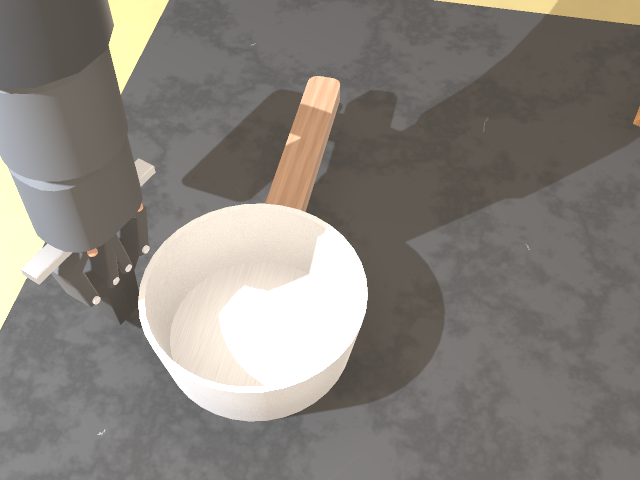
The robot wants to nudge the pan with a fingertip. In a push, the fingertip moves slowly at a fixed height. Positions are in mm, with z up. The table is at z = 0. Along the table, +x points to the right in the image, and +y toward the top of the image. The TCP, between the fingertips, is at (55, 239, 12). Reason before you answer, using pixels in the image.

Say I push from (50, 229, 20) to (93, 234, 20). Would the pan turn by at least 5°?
Center of mass: (261, 305)
Path: (106, 315) to (183, 307)
Looking along the push, its line passes 2 mm left of the center of mass.
That leaves almost no lever to turn it.
Answer: No
